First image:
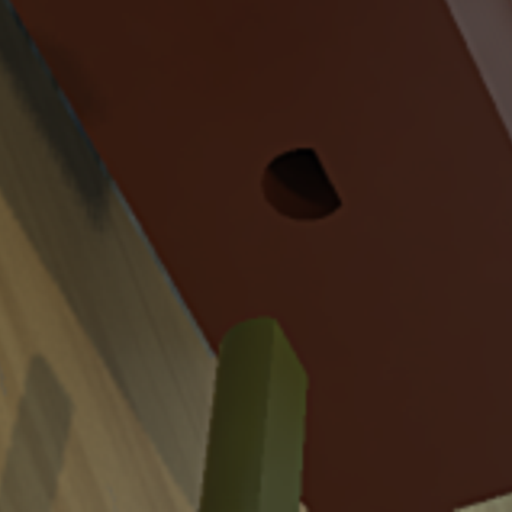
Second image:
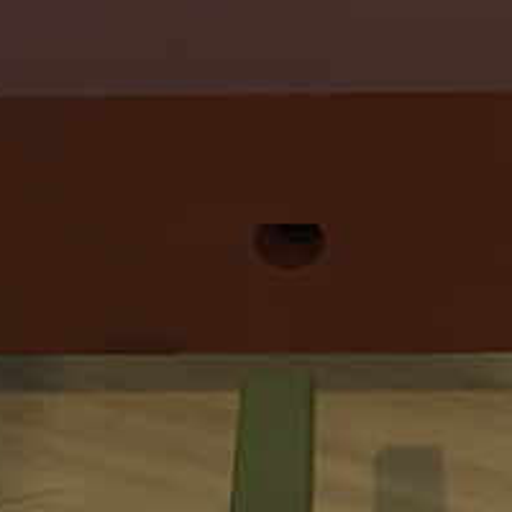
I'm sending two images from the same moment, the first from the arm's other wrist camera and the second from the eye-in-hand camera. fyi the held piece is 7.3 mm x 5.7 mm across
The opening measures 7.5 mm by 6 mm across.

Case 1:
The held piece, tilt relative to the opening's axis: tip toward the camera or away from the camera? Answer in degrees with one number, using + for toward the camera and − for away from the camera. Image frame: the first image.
1.4
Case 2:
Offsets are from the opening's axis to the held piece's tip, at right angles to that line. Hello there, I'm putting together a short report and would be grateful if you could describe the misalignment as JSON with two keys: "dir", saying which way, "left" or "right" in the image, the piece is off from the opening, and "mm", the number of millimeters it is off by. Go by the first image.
{"dir": "left", "mm": 2}
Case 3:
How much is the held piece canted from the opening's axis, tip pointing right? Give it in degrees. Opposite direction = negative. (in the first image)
0.5
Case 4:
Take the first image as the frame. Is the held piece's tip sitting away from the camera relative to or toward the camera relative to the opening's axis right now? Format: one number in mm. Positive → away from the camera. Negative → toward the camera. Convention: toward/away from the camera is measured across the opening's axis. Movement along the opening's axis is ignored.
1
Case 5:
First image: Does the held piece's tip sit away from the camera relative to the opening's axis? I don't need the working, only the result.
yes
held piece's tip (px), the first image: (266, 355)
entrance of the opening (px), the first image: (305, 184)
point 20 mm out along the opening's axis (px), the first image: (295, 345)
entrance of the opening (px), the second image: (289, 240)
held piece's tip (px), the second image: (278, 389)
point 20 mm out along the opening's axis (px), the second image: (278, 368)
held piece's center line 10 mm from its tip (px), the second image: (274, 469)
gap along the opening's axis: 20 mm
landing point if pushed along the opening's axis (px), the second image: (289, 259)
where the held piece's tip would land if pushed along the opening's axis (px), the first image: (279, 193)
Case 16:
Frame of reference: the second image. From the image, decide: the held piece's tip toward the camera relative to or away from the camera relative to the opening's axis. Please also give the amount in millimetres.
away, 2 mm
